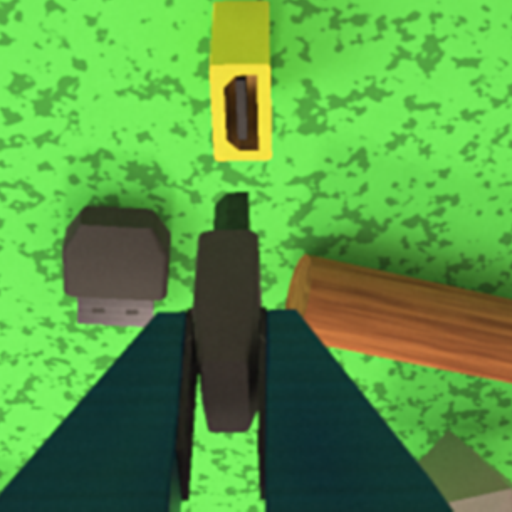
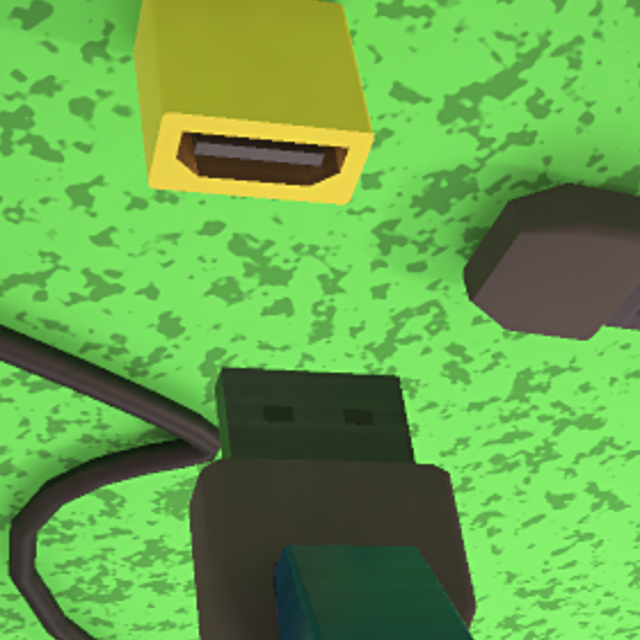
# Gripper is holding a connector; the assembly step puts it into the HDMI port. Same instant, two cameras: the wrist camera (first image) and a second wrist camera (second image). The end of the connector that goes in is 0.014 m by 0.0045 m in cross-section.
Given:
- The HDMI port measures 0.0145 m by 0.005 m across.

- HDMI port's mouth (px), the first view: [241, 114]
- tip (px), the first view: [233, 230]
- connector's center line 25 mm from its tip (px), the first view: [227, 387]
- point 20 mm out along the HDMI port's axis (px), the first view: [239, 209]
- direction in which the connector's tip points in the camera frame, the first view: [-0.02, -0.58, 0.82]
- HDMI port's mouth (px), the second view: [261, 161]
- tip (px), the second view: [304, 386]
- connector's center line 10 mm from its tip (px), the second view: [320, 497]
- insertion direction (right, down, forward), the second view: [-0.16, -0.84, 0.51]
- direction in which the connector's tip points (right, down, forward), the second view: [-0.14, -0.85, 0.51]
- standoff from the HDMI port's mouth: 23.2 mm
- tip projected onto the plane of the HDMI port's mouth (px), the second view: [266, 168]
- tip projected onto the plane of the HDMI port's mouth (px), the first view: [236, 117]

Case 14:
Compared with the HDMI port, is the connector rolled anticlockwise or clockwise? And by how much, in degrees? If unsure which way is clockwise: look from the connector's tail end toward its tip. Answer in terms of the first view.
anticlockwise, 1°

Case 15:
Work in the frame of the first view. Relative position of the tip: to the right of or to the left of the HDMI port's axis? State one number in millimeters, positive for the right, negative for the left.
-0.7

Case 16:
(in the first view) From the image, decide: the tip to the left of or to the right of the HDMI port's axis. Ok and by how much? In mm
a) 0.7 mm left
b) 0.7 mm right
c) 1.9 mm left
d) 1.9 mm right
a

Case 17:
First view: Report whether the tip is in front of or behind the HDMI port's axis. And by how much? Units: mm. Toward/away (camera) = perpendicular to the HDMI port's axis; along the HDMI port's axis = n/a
behind, 0.7 mm

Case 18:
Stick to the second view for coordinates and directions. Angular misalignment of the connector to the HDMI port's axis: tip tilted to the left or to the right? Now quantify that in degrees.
right, 1°
